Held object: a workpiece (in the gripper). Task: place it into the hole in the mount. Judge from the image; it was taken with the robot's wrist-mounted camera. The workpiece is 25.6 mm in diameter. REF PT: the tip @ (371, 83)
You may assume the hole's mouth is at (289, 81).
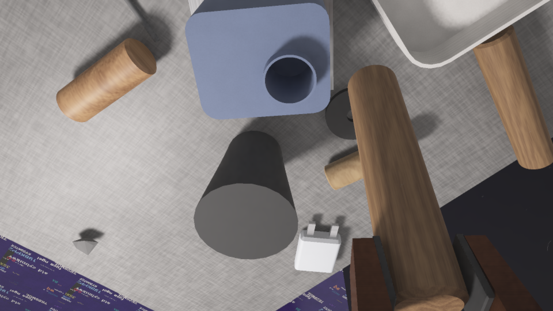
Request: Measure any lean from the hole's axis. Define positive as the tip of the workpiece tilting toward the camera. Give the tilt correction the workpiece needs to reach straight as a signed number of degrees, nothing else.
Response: -12.1
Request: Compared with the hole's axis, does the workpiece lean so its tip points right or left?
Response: Right
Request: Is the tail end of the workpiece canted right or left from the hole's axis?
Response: Left
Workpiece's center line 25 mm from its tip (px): (379, 113)
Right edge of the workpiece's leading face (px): (392, 78)
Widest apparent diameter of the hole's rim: 49 px
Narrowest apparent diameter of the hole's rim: 46 px
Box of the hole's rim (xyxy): [264, 57, 314, 103]
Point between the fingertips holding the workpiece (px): (413, 251)
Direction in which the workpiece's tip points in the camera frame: [0.02, -0.73, 0.68]
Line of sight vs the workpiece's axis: 37.8°
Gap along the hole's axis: 4.4 mm
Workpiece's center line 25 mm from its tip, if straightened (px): (381, 103)
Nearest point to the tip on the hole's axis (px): (289, 84)
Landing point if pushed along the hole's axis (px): (369, 79)
